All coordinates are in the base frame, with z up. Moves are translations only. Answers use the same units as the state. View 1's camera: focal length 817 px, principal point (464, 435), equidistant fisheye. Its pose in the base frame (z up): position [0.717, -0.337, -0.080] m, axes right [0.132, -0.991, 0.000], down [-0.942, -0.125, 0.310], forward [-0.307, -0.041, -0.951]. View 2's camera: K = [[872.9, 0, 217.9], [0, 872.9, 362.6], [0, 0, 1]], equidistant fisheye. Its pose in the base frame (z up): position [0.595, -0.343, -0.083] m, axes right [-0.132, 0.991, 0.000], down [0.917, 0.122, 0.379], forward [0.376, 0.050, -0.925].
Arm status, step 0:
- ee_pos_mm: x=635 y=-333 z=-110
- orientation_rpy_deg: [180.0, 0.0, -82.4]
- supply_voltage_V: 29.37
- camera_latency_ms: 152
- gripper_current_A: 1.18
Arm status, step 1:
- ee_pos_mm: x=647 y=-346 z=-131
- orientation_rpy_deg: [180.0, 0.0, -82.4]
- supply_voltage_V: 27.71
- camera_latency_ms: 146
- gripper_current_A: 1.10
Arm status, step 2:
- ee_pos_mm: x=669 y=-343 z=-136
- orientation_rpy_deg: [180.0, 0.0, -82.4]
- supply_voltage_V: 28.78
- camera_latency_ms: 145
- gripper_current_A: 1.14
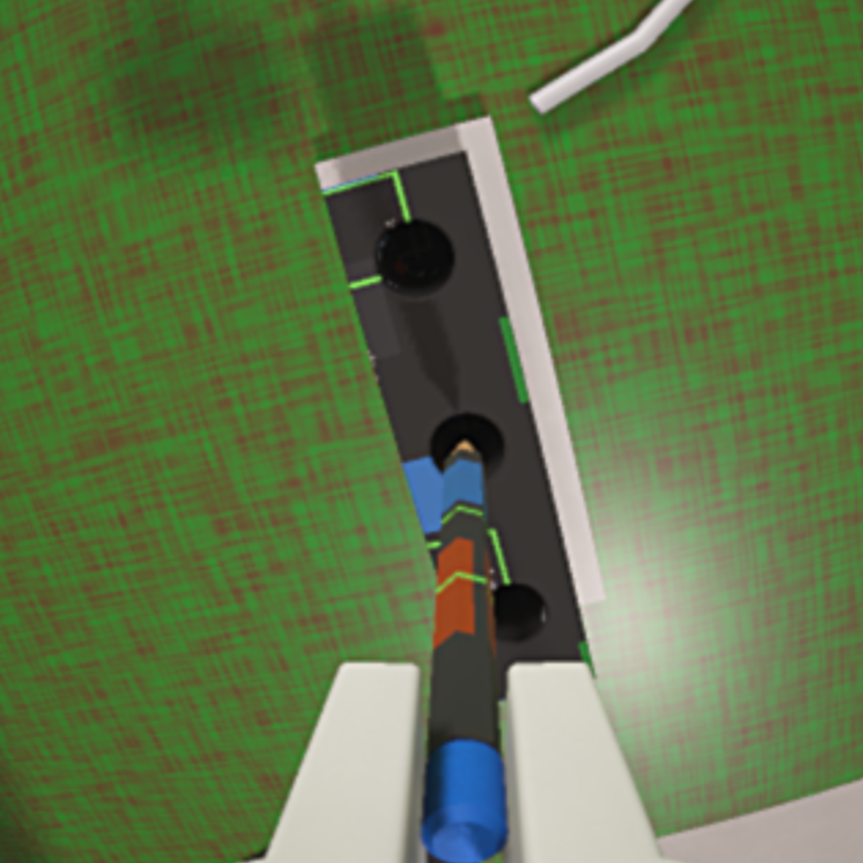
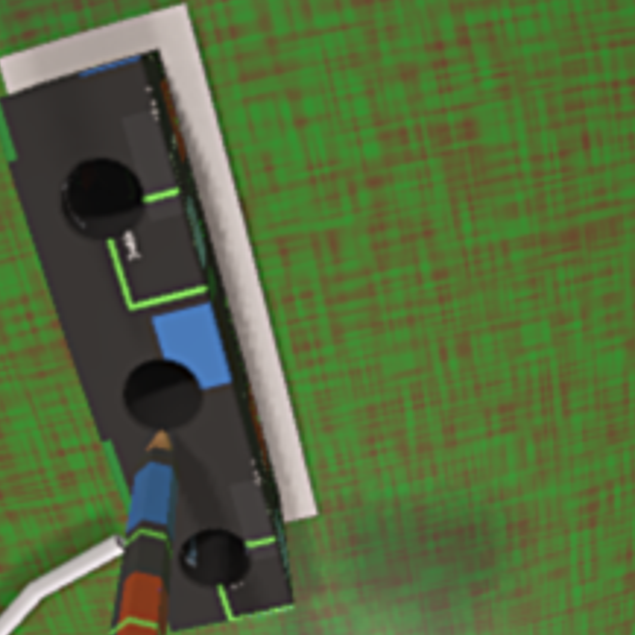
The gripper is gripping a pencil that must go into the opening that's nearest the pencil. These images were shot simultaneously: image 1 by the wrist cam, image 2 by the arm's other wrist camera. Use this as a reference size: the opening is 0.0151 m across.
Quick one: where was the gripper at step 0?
x=635 y=-333 z=-110

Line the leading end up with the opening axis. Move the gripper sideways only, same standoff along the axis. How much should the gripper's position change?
x=-4 y=-1 z=0

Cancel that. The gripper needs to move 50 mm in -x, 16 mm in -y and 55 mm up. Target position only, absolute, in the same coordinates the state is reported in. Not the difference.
x=619 y=-359 z=-81

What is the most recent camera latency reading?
145 ms
